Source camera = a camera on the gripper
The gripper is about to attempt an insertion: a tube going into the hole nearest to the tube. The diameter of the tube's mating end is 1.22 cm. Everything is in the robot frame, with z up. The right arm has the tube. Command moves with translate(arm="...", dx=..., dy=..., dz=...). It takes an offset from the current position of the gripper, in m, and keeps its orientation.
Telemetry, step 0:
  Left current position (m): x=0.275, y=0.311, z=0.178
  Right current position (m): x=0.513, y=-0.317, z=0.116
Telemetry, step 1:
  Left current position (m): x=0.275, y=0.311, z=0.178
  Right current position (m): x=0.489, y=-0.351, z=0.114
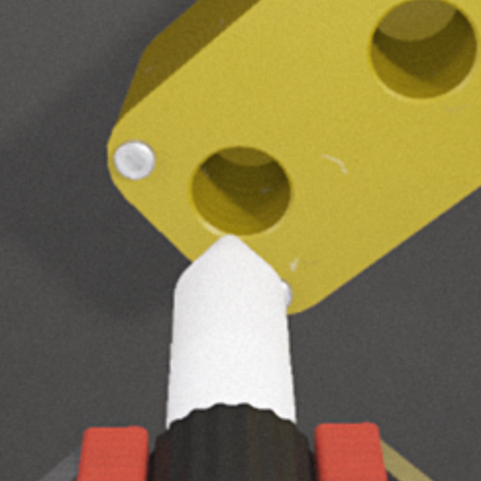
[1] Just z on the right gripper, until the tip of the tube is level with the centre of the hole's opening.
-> translate(arm="right", dx=0.000, dy=0.000, dz=-0.024)

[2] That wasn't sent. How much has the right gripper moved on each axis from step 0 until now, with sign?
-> x=-0.024, y=-0.034, z=-0.002
